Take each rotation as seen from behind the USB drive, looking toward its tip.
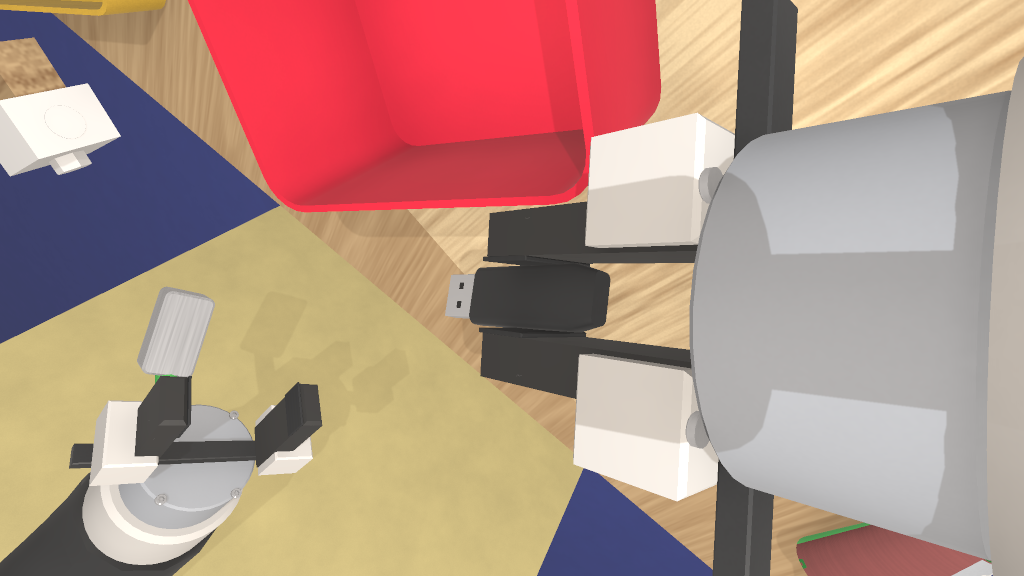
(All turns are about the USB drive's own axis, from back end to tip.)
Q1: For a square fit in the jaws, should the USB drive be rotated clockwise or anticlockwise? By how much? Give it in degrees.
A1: 8° anticlockwise
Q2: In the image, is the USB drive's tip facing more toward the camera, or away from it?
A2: Away
